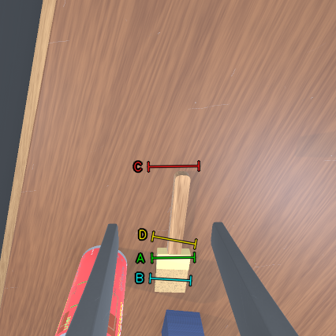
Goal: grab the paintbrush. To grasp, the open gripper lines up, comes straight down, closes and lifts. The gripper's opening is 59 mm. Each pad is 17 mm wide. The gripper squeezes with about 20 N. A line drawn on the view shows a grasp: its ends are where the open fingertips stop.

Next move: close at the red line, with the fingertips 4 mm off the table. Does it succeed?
No.
